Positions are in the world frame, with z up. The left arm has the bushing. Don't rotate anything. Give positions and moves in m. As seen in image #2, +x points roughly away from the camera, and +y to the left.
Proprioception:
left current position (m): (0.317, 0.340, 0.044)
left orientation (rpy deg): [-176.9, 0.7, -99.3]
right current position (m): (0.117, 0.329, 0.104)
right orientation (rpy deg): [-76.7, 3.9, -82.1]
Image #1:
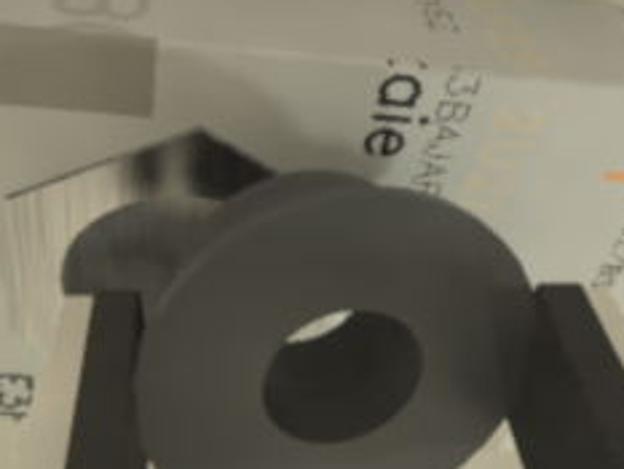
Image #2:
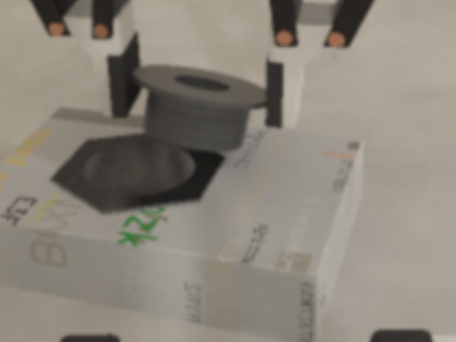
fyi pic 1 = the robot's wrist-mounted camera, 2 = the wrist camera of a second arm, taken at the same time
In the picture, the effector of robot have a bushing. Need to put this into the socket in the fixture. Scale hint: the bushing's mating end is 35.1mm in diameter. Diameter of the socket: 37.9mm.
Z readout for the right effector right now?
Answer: 0.104 m

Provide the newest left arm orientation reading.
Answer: [-176.9, 0.7, -99.3]

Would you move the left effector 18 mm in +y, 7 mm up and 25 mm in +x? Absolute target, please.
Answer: (0.342, 0.358, 0.051)
